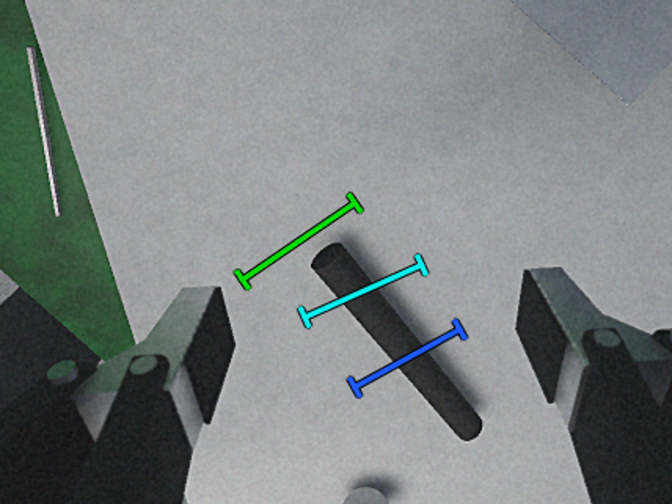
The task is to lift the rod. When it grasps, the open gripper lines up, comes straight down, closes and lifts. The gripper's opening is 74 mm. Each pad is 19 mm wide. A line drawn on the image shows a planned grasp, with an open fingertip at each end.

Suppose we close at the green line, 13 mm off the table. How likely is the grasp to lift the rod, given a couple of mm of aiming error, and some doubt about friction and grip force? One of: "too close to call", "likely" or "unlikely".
unlikely
